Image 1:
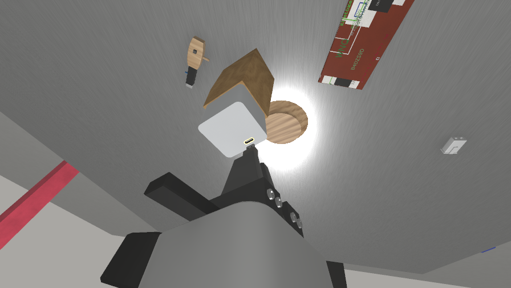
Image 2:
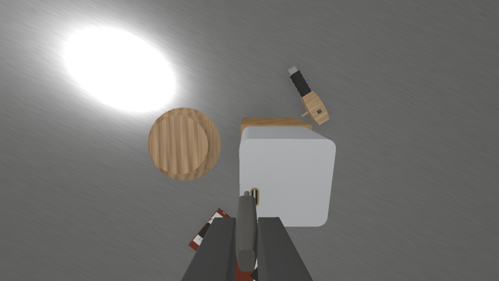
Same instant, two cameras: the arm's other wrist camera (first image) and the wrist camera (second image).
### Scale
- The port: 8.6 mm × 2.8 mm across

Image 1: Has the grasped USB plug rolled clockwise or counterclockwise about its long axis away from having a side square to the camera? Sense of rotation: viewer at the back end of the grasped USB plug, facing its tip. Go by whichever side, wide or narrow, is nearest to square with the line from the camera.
Counterclockwise

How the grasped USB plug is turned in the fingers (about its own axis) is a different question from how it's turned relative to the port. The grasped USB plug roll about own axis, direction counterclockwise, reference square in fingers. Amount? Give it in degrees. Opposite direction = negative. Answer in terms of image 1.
0.0

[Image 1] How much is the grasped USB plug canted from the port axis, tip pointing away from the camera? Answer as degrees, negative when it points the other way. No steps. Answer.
0.7

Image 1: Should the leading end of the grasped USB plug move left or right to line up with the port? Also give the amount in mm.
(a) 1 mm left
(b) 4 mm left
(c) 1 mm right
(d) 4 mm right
a

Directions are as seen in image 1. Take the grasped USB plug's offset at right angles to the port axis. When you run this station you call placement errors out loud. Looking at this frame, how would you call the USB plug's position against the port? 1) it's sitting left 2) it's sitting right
2

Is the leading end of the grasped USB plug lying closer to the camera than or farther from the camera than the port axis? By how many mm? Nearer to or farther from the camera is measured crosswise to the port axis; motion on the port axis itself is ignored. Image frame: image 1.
4 mm farther

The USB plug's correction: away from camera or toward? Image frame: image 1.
Toward the camera.
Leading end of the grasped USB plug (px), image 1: (250, 146)
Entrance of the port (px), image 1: (249, 140)
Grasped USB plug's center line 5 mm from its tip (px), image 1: (250, 149)
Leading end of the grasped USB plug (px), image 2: (246, 198)
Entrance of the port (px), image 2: (254, 197)
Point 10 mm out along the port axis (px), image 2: (255, 210)
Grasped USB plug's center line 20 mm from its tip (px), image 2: (246, 230)
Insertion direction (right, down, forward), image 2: [0.00, -0.24, 0.97]
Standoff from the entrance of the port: 3 mm
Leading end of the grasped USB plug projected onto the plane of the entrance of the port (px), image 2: (246, 195)
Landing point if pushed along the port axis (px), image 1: (250, 144)
